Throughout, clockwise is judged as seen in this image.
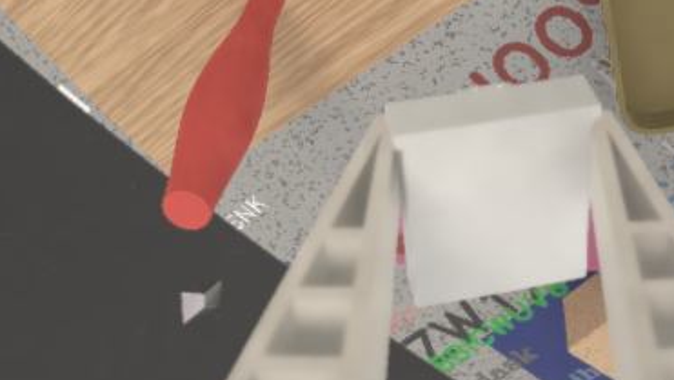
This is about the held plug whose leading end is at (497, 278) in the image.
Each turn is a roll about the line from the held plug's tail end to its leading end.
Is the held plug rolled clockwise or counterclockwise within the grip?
Counterclockwise

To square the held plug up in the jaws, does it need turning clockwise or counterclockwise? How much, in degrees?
Clockwise, 13°
